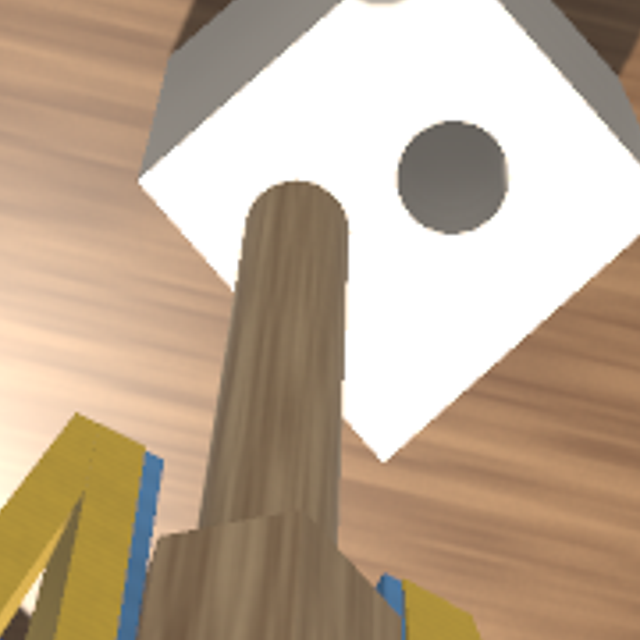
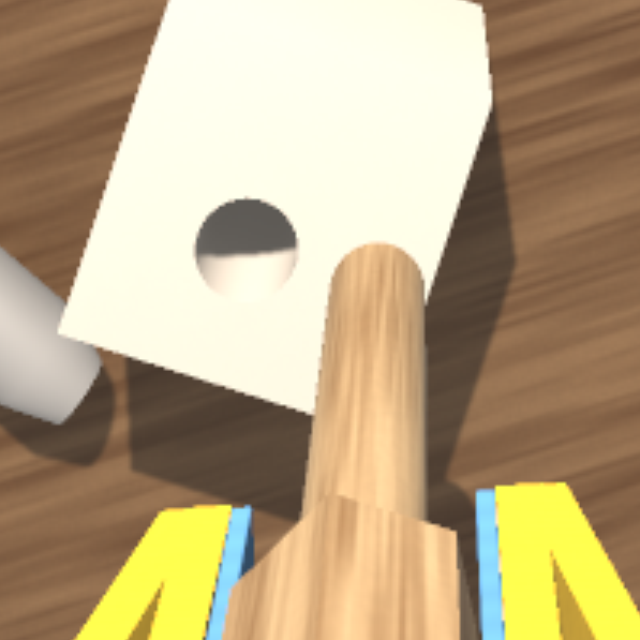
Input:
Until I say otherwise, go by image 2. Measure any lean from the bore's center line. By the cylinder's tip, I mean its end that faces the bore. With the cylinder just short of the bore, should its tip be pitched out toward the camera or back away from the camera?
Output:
Out toward the camera

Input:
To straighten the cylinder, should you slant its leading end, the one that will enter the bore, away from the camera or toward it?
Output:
toward

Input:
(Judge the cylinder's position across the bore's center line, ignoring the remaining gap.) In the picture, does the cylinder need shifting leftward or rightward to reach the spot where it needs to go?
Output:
It needs shifting leftward.

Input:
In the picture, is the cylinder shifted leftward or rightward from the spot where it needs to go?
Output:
It's shifted rightward.

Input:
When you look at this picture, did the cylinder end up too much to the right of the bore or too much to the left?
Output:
right

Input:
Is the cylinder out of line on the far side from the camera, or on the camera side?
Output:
On the camera side, 7 mm.

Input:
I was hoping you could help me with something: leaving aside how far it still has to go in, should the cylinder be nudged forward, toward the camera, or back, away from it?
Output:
back
